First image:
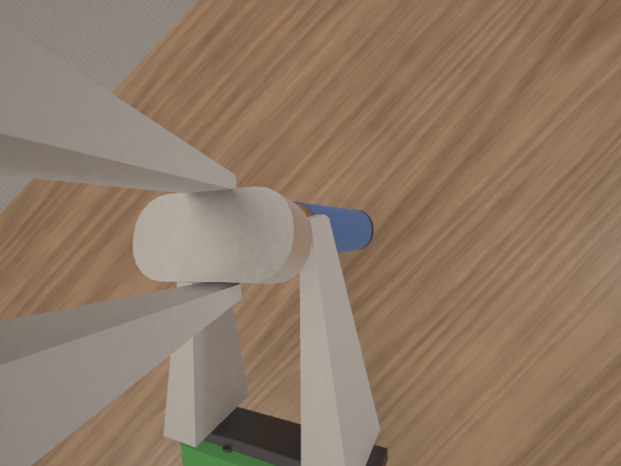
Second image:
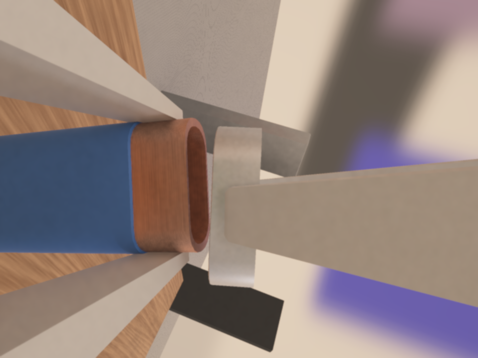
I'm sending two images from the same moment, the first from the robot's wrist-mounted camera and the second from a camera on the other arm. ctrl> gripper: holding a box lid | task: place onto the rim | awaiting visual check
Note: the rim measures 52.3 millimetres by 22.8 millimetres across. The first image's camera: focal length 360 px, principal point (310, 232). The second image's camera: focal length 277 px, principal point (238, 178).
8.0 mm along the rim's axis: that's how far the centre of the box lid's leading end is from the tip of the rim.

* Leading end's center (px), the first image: (233, 241)
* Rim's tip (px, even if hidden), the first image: (229, 230)
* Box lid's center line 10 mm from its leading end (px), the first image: (216, 237)
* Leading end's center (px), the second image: (216, 204)
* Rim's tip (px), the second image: (198, 184)
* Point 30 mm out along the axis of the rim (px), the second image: (274, 181)
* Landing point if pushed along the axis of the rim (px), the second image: (196, 205)
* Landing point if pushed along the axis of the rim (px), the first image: (246, 241)
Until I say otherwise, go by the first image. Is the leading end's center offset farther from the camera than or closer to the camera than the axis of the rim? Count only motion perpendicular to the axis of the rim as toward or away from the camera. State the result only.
Closer
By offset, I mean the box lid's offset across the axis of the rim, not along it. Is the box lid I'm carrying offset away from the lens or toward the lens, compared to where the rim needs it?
It's offset toward the lens.
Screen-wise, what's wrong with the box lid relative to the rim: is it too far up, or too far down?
It's too far down on the screen.
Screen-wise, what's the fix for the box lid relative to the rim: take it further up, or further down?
Take it further up on the screen.
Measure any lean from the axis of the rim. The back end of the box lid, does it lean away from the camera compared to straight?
No
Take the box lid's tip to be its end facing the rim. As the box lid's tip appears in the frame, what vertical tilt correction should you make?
Tip tilted up
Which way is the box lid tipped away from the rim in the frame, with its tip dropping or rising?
dropping
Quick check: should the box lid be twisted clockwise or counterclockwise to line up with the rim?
clockwise
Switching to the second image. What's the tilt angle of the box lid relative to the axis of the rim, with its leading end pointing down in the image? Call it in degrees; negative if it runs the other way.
-5
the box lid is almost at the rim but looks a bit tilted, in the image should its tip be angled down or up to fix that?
its tip should be angled down.
